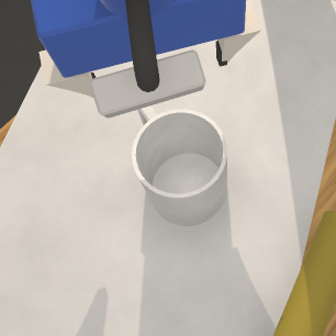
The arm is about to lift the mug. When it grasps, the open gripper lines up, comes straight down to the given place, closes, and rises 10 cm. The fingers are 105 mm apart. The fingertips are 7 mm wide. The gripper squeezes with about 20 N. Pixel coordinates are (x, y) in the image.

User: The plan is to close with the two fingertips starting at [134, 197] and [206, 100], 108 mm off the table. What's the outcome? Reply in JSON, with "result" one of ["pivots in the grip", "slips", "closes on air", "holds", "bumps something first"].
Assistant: {"result": "closes on air"}
